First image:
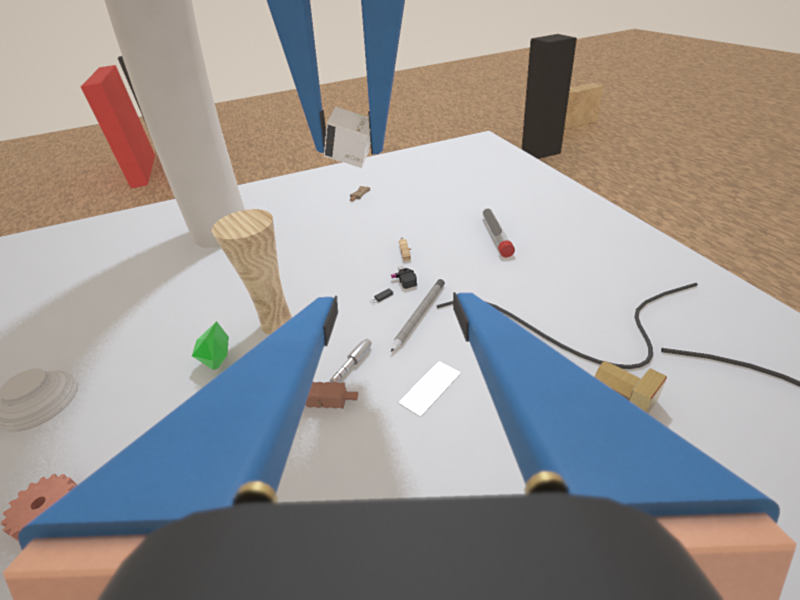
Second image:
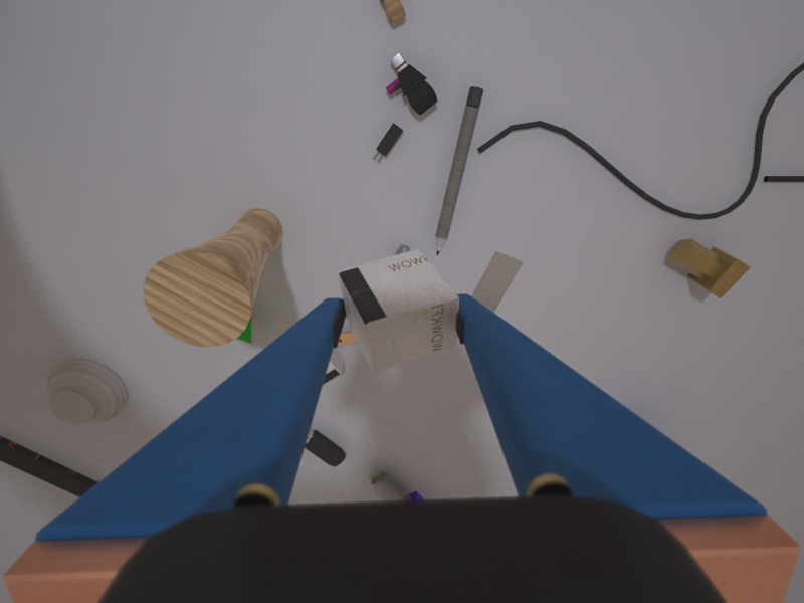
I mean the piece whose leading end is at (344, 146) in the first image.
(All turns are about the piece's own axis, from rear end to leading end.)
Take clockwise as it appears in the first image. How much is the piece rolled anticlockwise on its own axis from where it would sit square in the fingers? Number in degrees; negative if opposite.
-21
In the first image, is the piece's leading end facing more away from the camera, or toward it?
Toward
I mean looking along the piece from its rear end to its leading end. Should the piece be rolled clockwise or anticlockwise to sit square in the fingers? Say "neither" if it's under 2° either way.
Clockwise
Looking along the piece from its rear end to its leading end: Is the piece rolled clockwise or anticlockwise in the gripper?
Anticlockwise
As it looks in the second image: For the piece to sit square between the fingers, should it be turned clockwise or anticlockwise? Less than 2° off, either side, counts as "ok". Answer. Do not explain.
Clockwise
